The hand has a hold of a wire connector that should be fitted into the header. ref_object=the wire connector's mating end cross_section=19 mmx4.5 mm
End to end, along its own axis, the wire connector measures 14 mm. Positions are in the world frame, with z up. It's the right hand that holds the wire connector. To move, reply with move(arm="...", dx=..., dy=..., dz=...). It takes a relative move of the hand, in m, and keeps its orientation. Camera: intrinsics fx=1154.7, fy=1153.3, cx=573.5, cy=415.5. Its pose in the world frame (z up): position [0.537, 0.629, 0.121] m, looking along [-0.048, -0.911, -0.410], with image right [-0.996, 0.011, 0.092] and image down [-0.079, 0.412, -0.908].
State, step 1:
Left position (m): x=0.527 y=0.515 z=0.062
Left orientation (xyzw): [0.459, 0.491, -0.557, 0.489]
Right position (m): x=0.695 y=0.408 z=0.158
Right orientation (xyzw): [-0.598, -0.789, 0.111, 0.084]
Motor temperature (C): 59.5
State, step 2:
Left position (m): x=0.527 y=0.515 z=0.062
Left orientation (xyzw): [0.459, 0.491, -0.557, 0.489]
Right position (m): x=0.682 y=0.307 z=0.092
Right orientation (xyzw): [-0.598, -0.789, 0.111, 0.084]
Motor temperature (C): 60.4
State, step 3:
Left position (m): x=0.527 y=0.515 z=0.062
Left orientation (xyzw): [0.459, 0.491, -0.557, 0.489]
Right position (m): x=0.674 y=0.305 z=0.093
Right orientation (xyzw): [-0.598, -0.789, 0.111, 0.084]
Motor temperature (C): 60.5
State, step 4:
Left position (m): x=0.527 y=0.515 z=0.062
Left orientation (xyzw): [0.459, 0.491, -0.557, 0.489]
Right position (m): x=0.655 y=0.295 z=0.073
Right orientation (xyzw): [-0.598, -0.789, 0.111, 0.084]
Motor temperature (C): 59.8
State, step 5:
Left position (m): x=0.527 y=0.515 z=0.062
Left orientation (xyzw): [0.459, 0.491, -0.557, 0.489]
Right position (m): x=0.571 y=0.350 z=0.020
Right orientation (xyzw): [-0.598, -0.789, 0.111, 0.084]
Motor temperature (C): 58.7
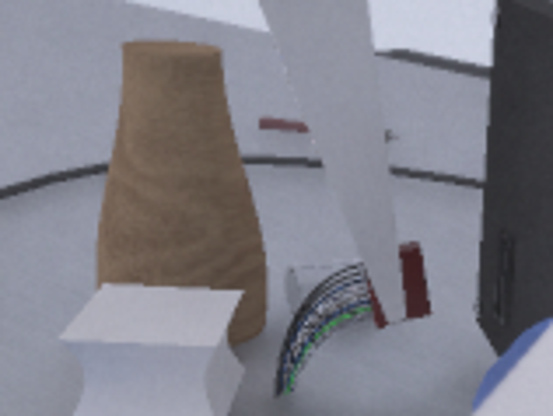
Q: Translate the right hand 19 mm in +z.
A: move(arm="right", dx=0.000, dy=0.000, dz=0.019)
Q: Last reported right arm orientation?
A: [-0.598, -0.789, 0.111, 0.084]
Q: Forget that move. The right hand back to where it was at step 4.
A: move(arm="right", dx=0.084, dy=-0.055, dz=0.053)
